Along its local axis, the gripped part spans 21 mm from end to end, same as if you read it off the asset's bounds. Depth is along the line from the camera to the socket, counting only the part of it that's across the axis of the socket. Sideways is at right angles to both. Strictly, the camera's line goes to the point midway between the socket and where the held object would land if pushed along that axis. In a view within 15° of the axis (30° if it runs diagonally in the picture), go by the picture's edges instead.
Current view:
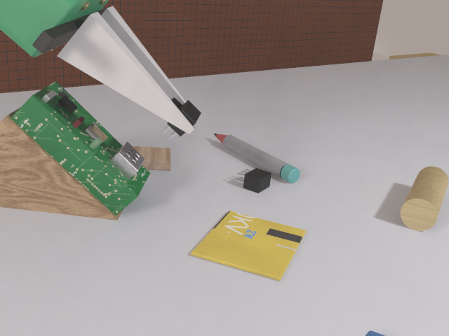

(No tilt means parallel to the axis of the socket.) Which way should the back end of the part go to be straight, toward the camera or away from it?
Away from the camera, by 9°.

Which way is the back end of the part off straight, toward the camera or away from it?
Toward the camera, by 9°.

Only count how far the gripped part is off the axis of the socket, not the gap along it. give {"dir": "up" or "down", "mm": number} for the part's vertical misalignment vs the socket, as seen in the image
{"dir": "down", "mm": 4.1}

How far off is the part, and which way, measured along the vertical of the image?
4.1 mm toward the bottom
